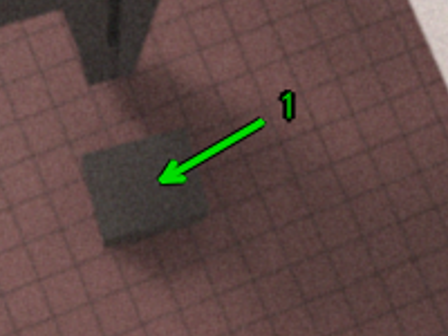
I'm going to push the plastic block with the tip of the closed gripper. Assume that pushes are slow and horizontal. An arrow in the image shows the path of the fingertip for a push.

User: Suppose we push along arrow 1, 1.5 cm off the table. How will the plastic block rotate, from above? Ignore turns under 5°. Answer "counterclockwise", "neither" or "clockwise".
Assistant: neither
